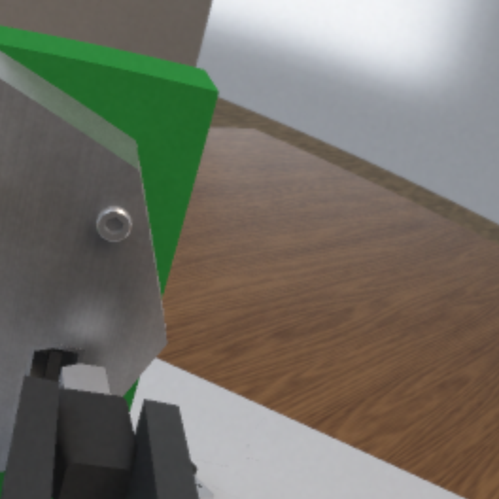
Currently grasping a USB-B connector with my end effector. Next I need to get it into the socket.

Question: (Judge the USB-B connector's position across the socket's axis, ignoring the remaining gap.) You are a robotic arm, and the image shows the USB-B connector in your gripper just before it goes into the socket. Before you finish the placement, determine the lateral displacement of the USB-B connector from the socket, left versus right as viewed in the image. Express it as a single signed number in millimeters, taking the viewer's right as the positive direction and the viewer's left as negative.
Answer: +4.9 mm

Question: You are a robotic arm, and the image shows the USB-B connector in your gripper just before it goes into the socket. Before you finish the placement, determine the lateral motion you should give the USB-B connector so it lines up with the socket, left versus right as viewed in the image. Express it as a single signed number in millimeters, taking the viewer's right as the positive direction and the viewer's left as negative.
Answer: -4.9 mm

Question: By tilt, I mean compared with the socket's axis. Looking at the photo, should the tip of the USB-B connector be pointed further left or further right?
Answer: It should be pointed further right.

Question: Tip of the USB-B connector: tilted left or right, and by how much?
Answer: Left by 6°

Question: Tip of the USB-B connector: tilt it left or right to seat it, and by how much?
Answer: Right by 6°
